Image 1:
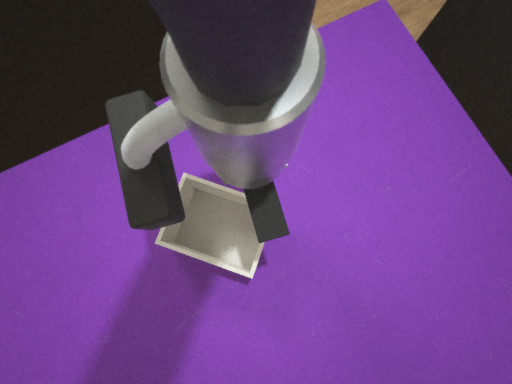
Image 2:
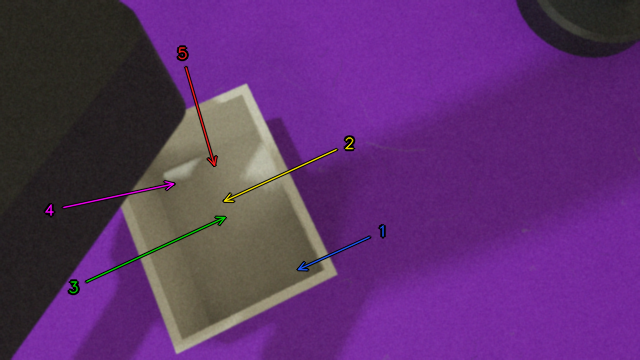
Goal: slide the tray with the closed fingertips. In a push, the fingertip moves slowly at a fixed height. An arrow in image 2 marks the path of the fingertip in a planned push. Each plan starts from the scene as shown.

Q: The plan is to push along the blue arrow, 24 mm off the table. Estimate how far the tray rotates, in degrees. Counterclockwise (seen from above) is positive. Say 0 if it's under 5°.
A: -23

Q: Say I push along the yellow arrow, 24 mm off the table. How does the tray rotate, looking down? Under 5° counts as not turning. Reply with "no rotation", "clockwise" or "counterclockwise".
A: counterclockwise
